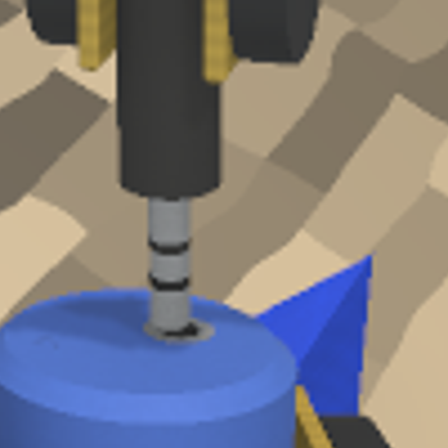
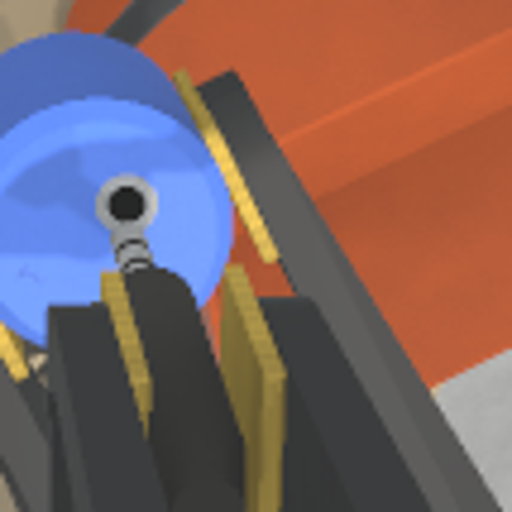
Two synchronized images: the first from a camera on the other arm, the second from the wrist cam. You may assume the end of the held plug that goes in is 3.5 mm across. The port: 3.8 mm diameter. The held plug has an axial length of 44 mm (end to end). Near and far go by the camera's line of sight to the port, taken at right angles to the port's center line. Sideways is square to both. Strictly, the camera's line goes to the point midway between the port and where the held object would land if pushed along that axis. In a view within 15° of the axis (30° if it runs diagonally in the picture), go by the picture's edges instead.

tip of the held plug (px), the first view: x=169, y=325
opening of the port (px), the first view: x=178, y=329
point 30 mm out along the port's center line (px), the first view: x=187, y=1
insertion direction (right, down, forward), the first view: [0.01, 0.97, 0.23]
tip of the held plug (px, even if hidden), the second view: x=126, y=234
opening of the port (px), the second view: x=126, y=204
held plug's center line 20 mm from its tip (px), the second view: x=159, y=343
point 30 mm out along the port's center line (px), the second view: x=176, y=334
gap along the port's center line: 1.3 mm
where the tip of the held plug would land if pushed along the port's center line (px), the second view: x=125, y=229
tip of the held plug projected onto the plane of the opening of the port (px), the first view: x=169, y=339
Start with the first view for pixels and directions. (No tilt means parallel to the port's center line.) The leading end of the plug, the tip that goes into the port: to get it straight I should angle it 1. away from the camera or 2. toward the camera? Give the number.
2
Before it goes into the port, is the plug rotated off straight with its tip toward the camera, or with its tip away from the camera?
It's rotated with its tip away from the camera.
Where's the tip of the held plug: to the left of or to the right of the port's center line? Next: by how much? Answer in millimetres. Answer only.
0.8 mm left
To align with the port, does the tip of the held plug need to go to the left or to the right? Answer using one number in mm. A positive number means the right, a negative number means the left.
0.8
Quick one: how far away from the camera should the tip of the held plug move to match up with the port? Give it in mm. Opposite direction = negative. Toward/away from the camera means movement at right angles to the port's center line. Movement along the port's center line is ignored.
2.5
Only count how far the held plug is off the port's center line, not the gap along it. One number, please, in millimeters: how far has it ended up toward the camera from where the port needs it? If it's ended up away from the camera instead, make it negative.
+2.5 mm
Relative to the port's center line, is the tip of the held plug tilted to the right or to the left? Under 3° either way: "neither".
neither
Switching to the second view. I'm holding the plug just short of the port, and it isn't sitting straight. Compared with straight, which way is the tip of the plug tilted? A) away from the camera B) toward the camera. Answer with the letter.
B
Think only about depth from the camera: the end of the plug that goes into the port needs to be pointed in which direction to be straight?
Away from the camera
